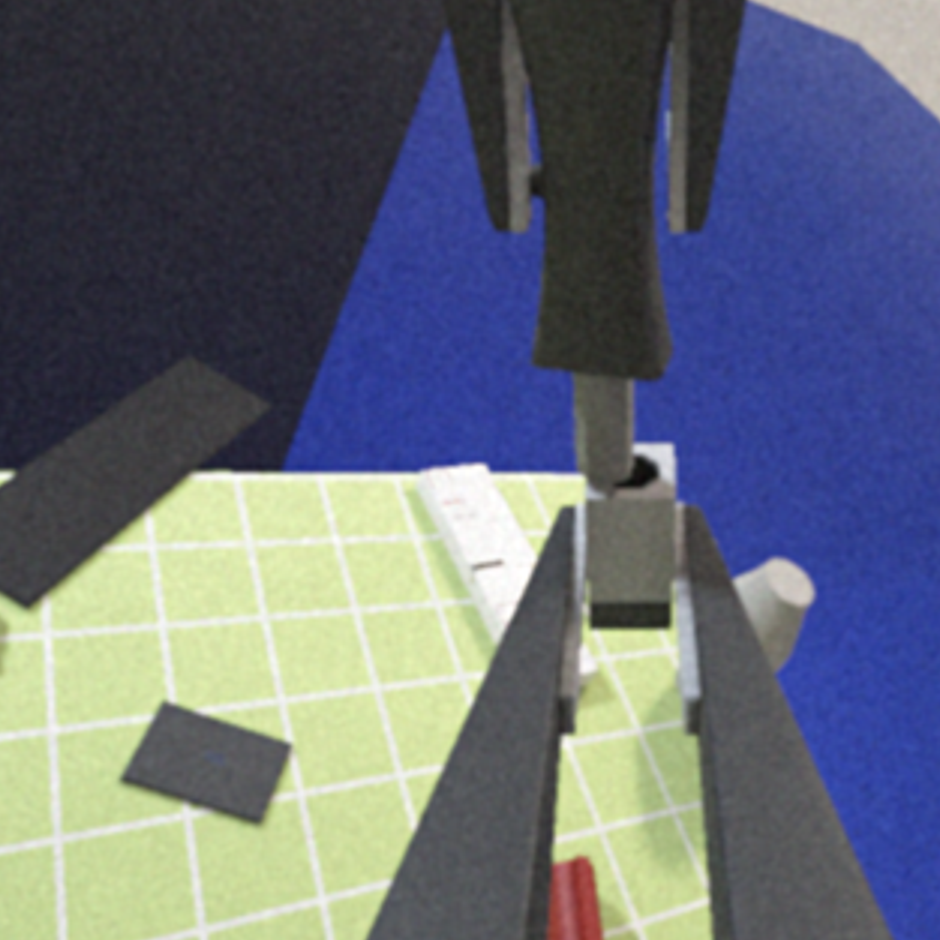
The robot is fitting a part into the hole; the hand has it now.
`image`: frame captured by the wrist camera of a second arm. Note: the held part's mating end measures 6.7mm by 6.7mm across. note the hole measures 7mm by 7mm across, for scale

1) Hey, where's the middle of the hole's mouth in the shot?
(629, 470)

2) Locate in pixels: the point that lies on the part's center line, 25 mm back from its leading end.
(601, 293)

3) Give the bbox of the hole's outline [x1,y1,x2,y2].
[602, 454, 657, 487]

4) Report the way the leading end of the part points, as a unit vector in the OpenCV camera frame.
[0.00, 0.84, 0.55]

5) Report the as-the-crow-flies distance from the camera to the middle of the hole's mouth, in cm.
12.7 cm

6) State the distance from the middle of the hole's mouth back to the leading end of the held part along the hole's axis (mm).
1.0

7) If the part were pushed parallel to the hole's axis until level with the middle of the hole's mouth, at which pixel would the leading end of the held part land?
(605, 475)

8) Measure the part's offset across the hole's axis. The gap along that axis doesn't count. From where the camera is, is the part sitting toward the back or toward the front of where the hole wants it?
front
